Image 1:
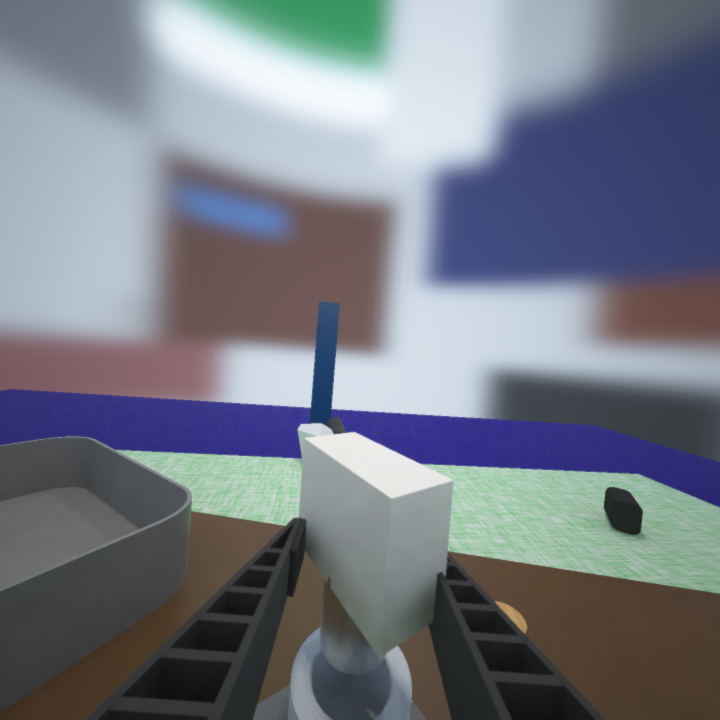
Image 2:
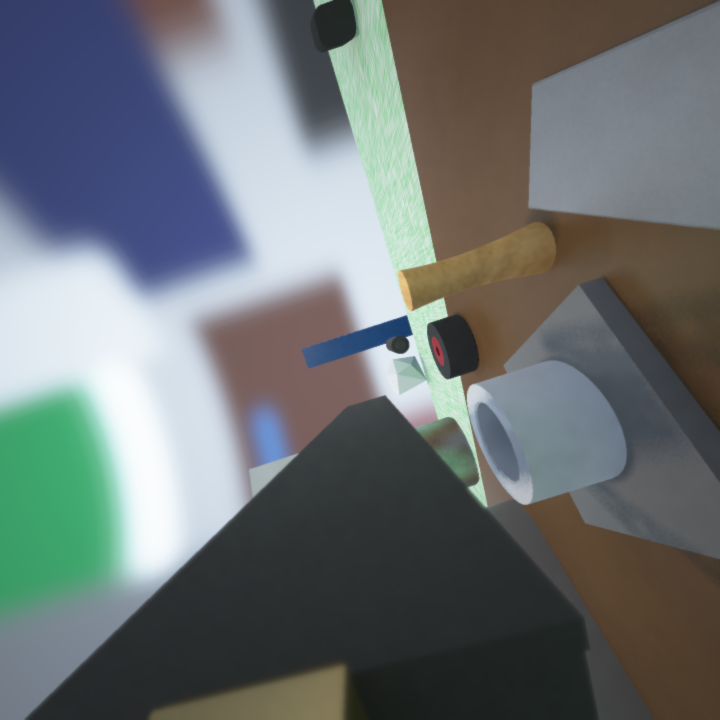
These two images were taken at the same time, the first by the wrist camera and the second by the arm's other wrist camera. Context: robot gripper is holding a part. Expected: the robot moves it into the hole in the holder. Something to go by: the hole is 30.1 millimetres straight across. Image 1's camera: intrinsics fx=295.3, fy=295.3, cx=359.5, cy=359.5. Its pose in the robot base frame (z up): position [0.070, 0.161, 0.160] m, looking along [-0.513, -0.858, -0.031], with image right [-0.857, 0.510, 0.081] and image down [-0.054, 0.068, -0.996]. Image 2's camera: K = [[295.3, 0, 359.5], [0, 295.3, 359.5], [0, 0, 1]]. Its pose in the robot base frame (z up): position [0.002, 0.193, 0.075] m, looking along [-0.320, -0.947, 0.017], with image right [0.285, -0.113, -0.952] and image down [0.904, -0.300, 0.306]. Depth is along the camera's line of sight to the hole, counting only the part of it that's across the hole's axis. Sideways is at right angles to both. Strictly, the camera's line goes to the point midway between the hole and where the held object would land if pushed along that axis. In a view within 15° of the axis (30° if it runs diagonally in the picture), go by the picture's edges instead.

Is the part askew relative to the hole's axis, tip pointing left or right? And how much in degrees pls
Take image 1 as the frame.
0°
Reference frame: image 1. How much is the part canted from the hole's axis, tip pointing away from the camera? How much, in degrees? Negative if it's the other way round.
0
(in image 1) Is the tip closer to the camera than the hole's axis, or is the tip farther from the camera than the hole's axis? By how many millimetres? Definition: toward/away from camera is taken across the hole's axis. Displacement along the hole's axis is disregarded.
Farther, 1.4 mm
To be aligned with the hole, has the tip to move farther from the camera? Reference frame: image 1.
No
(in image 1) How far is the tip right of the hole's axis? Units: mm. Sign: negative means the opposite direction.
-0.2
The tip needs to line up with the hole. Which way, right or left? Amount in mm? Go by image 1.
Right, 0.2 mm
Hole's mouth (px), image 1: (351, 673)
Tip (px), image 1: (354, 639)
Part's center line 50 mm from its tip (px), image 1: (363, 511)
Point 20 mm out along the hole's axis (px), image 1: (355, 622)
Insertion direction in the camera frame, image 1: [-0.08, 1.00, 0.03]
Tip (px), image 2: (463, 448)
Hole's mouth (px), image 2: (494, 441)
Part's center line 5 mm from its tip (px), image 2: (450, 452)
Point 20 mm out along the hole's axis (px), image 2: (444, 456)
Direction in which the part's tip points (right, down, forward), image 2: [0.95, -0.31, -0.02]
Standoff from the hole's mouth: 11.9 mm
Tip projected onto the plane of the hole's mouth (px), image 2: (492, 439)
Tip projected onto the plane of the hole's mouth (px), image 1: (351, 669)
